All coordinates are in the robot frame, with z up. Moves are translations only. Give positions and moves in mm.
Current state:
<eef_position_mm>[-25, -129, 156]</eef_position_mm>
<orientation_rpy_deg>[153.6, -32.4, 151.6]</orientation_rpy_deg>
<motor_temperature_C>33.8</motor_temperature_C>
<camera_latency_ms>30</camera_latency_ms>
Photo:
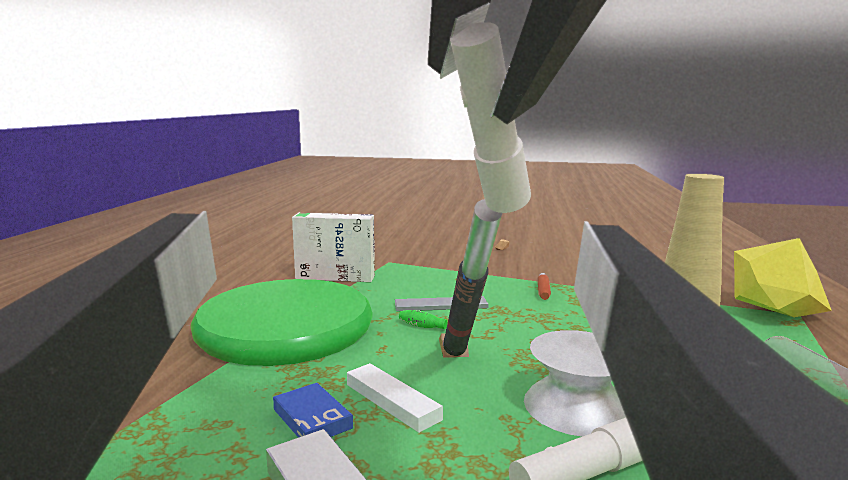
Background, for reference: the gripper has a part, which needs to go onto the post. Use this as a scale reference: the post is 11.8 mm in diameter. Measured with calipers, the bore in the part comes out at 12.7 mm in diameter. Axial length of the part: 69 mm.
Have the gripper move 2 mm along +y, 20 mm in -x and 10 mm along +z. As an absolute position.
[-45, -127, 166]
